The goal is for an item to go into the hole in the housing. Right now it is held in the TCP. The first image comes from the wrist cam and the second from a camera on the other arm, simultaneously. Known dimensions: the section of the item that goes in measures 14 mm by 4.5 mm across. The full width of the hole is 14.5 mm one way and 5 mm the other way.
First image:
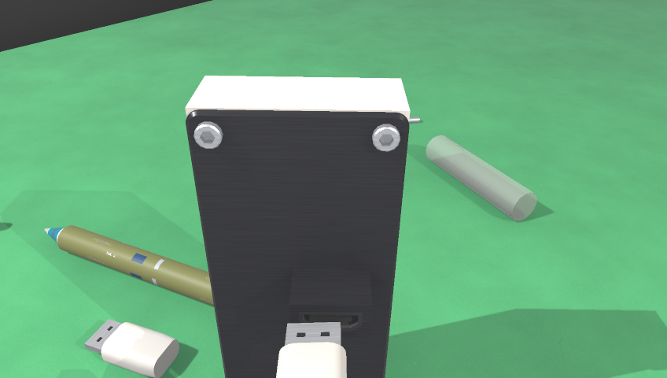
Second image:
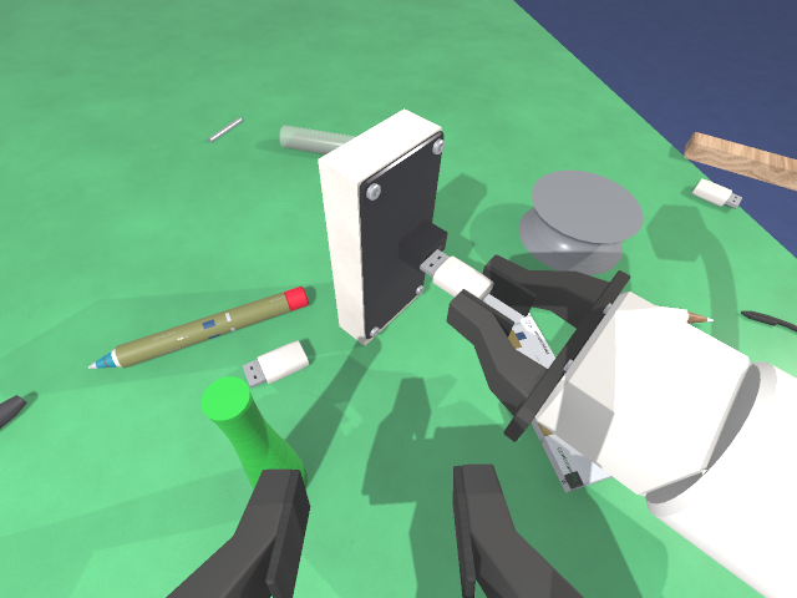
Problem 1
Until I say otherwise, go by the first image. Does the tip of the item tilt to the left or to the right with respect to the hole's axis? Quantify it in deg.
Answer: 0°
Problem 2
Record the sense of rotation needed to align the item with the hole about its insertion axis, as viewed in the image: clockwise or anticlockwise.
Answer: clockwise
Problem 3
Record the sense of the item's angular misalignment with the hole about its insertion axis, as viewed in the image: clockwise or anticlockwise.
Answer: anticlockwise
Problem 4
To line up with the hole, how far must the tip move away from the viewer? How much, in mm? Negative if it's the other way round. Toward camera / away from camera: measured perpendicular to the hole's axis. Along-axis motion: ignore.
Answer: -2
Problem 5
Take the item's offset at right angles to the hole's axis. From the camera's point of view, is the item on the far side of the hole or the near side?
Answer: The far side
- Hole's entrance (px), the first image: (330,321)
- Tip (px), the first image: (314,327)
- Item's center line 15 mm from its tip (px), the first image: (311,375)
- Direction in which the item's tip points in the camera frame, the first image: [0.01, -0.54, 0.84]
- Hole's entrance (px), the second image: (433,252)
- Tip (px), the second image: (428,259)
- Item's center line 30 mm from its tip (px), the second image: (477,291)
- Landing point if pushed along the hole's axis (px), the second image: (428,259)
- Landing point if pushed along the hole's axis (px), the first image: (314,327)
